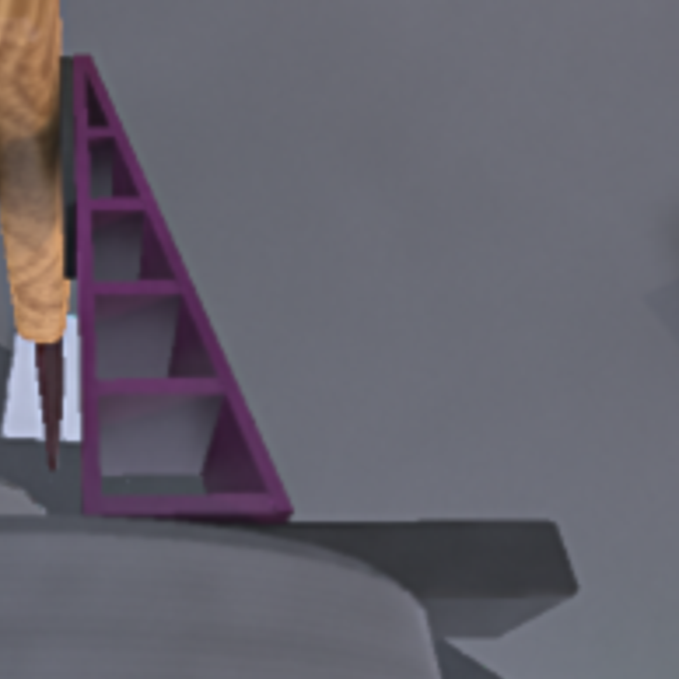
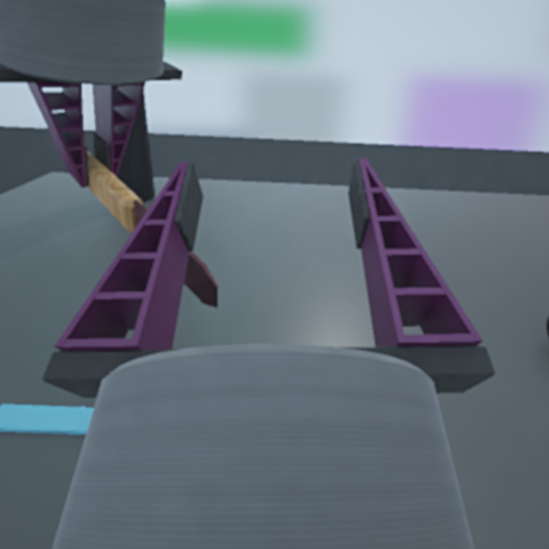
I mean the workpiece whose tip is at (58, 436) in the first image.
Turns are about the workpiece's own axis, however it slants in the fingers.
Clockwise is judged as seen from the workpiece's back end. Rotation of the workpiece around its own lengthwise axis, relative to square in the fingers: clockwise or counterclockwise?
clockwise

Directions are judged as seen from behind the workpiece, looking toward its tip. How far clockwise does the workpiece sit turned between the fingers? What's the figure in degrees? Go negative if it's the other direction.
6

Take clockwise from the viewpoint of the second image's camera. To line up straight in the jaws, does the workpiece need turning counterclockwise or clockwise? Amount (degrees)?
6° clockwise
